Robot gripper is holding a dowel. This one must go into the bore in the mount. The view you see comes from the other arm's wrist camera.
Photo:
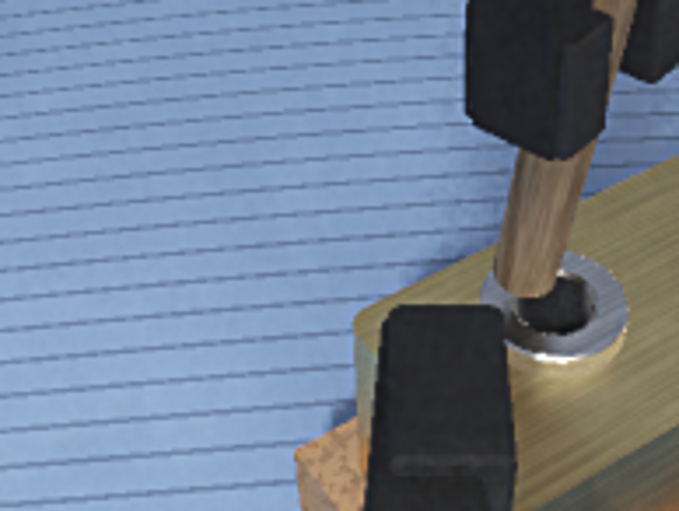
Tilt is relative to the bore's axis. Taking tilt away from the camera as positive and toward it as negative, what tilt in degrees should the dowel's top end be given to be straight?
+8°
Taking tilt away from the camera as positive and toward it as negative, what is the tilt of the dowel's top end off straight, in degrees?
-8°
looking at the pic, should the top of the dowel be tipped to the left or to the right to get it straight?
left
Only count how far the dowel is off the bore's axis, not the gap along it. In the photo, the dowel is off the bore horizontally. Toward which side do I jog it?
The right side
